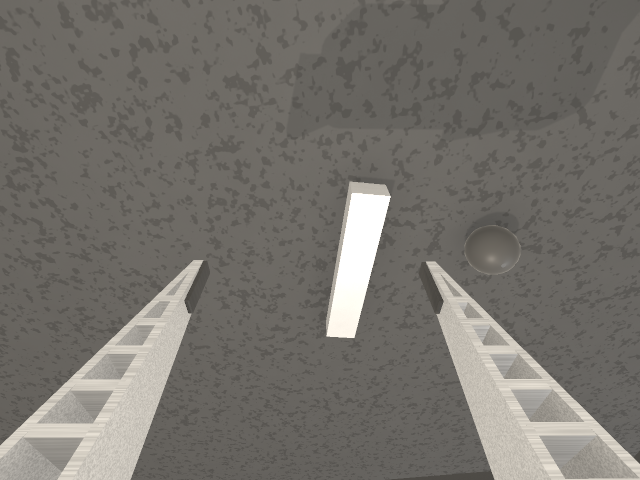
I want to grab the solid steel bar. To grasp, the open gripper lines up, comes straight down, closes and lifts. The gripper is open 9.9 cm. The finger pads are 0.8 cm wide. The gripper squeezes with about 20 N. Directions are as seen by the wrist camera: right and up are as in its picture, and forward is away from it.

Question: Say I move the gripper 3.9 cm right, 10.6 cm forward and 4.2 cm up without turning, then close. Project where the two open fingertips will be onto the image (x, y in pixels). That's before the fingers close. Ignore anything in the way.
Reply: [304, 203] and [426, 204]

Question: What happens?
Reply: It swings in the fingers, since they grip too far from its center of mass.
